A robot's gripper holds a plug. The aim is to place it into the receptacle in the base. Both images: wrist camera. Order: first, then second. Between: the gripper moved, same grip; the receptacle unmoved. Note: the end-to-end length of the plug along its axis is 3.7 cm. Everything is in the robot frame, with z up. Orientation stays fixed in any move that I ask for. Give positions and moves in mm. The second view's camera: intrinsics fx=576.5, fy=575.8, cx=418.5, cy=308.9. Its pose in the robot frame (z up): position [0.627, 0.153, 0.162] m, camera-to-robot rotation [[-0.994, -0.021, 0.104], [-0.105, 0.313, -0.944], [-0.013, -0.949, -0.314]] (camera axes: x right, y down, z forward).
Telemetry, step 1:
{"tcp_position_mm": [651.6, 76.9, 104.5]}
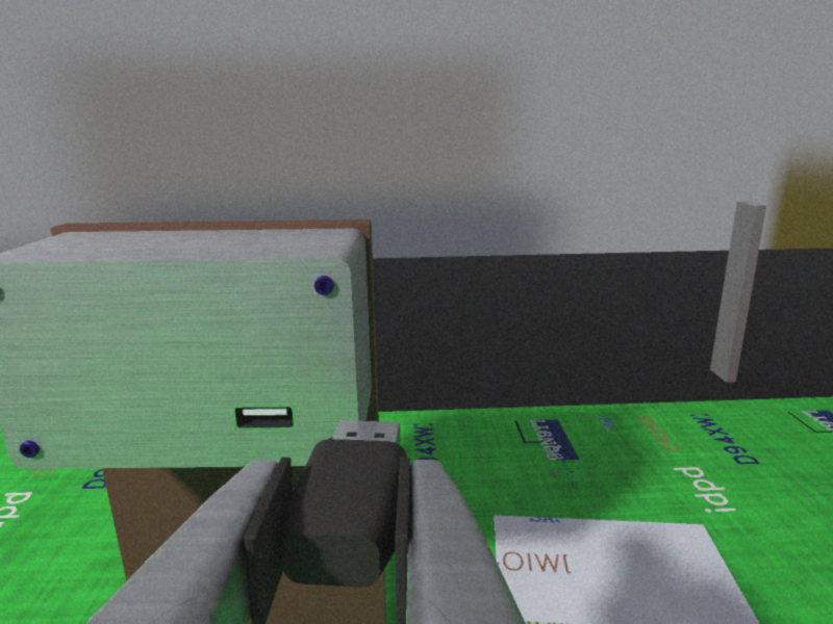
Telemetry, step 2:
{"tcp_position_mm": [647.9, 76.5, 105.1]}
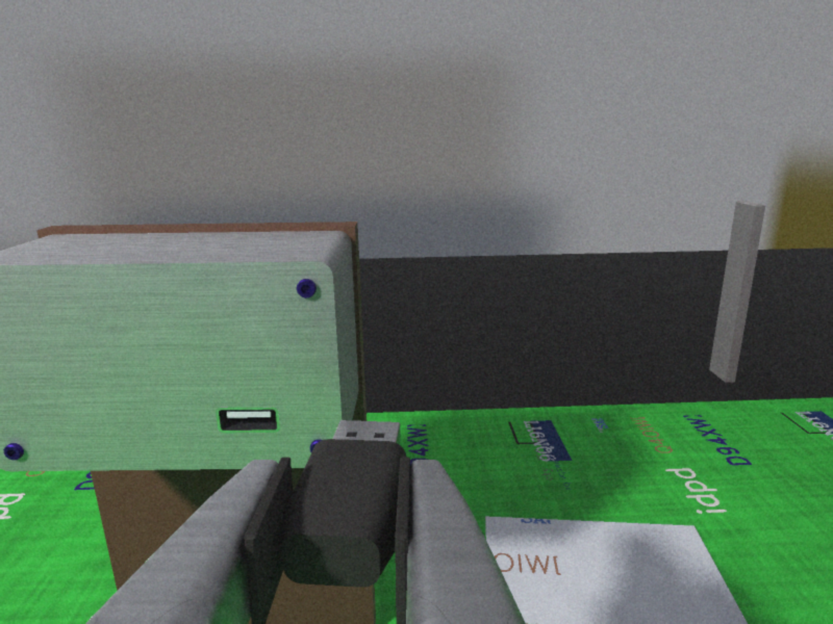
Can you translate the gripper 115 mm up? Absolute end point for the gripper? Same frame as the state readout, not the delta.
[647.9, 76.5, 220.1]

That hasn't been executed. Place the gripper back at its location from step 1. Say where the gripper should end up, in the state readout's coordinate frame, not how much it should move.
[651.6, 76.9, 104.5]
